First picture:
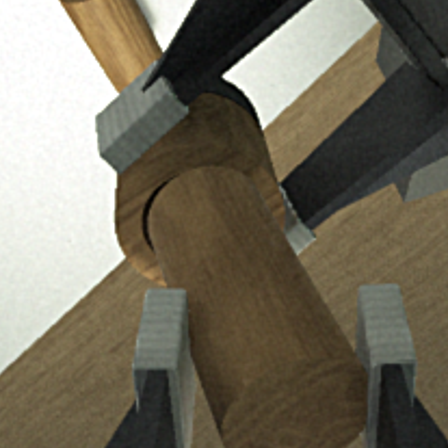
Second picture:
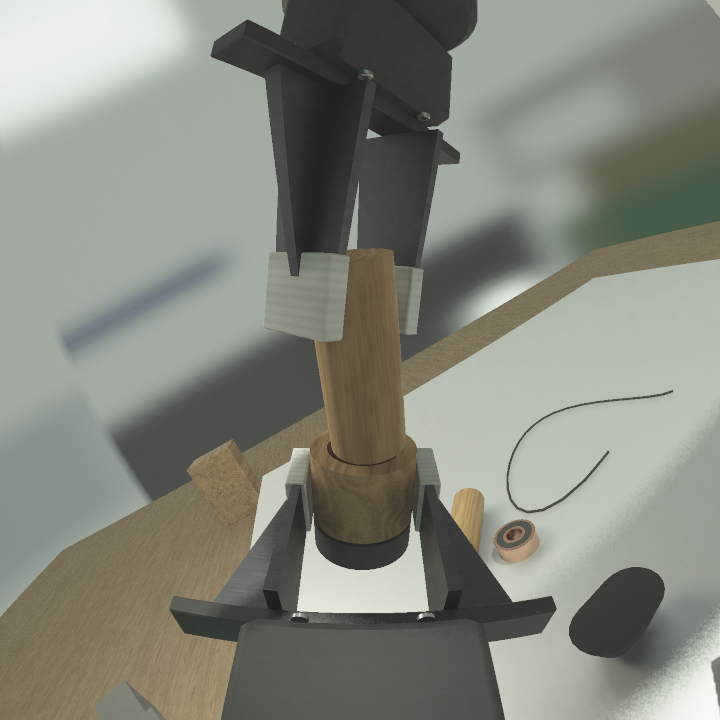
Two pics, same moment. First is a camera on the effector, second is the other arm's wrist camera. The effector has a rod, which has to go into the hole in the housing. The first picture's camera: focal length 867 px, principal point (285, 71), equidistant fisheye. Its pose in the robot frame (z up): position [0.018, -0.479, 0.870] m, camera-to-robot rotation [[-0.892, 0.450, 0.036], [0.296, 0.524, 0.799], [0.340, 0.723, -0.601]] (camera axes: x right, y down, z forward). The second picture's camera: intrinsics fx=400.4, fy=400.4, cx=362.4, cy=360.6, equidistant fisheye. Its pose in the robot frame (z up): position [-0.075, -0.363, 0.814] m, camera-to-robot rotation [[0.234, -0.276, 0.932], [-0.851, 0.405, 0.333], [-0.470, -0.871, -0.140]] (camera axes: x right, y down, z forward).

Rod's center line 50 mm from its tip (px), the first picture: (266, 348)

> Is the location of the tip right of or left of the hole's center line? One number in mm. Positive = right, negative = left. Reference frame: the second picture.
1.9

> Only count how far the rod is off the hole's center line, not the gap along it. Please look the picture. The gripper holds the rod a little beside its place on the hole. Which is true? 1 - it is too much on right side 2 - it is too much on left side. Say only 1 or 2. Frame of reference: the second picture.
1

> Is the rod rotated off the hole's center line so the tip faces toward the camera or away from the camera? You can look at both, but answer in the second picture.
Away

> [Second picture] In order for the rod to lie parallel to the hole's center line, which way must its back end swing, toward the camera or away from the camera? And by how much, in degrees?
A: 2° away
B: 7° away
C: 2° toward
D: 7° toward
B
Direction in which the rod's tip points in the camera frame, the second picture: [0.10, 0.91, 0.40]
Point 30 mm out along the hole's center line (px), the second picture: (364, 375)
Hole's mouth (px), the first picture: (199, 222)
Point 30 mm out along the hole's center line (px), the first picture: (208, 293)
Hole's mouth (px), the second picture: (363, 446)
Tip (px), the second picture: (368, 441)

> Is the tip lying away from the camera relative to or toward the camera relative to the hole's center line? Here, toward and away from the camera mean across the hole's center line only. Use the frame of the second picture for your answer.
Toward

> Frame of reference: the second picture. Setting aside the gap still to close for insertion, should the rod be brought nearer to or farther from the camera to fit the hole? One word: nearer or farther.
farther
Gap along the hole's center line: 4.4 mm
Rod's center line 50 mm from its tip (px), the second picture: (354, 316)

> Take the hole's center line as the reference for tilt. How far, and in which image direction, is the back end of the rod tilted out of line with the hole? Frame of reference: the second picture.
6° to the left
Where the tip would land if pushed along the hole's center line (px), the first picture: (205, 209)
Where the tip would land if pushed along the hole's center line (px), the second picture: (368, 451)
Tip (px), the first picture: (206, 218)

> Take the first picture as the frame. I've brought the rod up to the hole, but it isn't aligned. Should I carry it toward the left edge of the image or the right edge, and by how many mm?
The left edge, 1.7 mm
